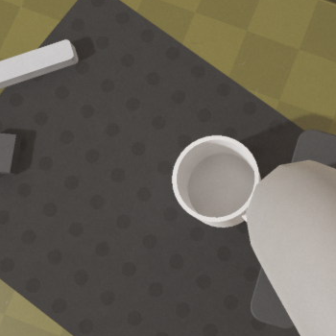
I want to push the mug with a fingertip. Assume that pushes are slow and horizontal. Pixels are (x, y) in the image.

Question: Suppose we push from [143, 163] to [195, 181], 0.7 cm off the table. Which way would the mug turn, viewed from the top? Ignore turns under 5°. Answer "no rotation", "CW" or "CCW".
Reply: no rotation
